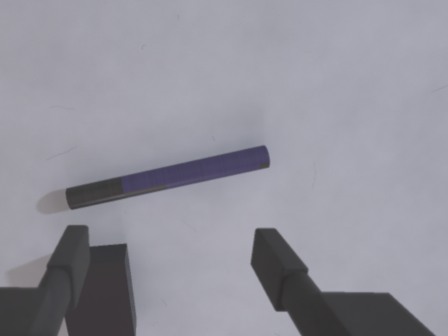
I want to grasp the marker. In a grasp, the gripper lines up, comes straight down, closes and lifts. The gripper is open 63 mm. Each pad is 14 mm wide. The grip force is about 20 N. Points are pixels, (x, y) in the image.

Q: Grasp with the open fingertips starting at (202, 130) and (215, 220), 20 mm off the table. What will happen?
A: The fingers miss it, and close on air.
